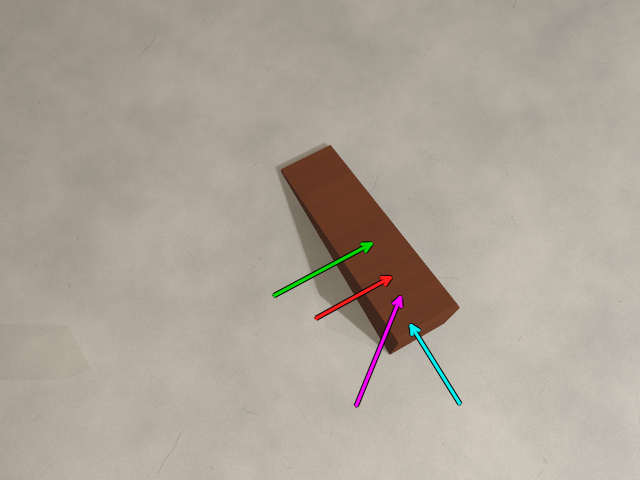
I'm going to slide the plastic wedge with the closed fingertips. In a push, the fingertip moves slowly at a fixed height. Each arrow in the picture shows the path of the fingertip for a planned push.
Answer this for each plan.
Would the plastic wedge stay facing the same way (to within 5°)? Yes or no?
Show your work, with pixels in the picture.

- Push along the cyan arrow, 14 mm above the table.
Center of mass: (375, 261)
Path: (459, 403) to (411, 325)
Looking along the push, its line passes 2 mm left of the center of mass.
That leaves almost no lever to turn it.
Answer: Yes
